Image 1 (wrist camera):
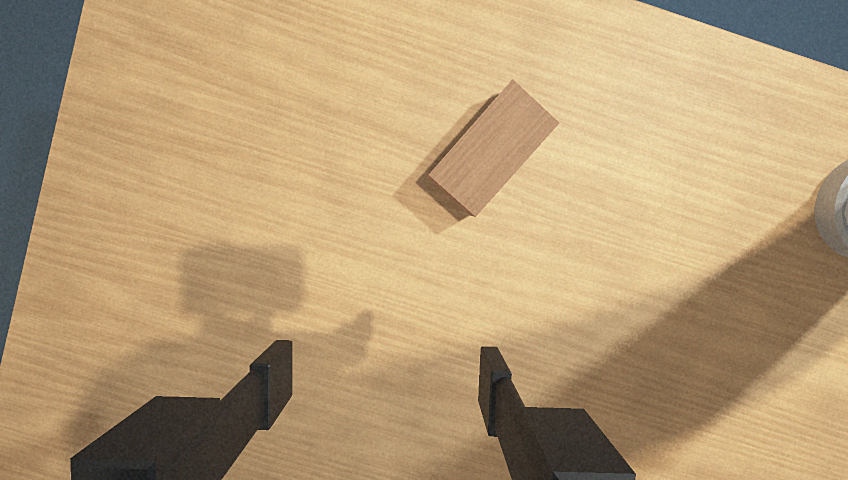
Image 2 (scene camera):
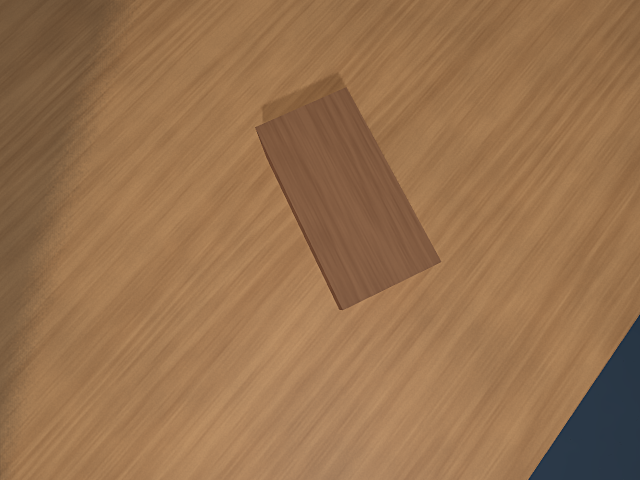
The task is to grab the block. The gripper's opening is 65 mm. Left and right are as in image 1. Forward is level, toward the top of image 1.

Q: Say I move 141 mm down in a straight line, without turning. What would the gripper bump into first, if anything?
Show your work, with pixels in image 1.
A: Path of the gripper's tip: (386, 371) to (403, 288)
Height above the table: 208 mm to 67 mm
Nothing is in the way.
Answer: Nothing
